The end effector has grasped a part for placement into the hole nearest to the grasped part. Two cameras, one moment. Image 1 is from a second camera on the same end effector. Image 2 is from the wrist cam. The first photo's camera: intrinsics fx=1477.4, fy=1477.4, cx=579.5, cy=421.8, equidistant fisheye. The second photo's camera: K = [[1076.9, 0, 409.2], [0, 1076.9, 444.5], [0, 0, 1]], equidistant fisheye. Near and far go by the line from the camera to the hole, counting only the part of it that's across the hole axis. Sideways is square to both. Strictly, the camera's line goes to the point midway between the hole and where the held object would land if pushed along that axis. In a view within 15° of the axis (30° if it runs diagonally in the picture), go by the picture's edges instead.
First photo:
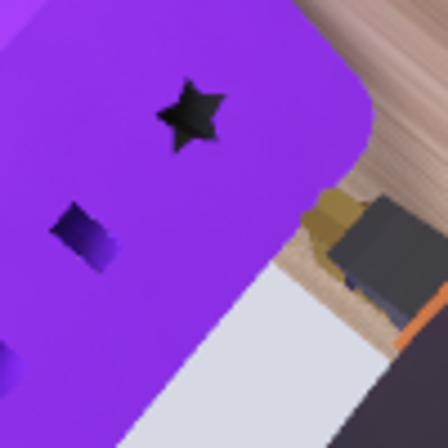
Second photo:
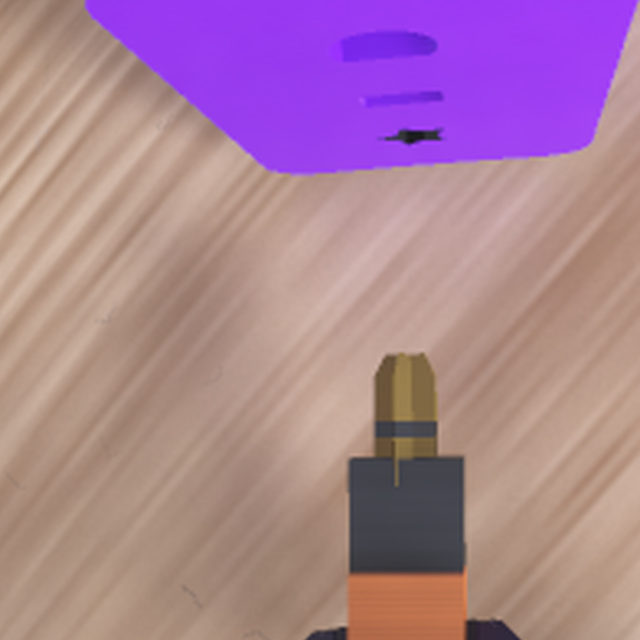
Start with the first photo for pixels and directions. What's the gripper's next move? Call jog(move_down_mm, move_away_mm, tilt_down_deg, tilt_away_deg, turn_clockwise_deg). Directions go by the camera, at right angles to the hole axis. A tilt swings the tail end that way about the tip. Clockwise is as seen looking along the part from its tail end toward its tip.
jog(-1.5, -2.3, -2, -2, -1)
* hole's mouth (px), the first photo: [191, 116]
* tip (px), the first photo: [322, 214]
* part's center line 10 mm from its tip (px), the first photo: [381, 258]
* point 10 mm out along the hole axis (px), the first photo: [236, 143]
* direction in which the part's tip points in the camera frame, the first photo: [-0.64, -0.47, 0.61]
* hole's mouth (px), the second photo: [416, 136]
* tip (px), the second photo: [407, 354]
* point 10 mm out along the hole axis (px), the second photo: [421, 220]
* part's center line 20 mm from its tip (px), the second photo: [408, 531]
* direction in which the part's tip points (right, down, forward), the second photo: [-0.01, -1.00, -0.02]
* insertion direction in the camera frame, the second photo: [-0.06, -1.00, -0.05]
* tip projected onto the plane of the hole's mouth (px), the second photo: [393, 136]
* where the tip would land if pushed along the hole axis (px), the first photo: [200, 138]
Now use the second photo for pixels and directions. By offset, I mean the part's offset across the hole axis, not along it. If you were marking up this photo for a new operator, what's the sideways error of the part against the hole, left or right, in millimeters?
Left, 2.6 mm
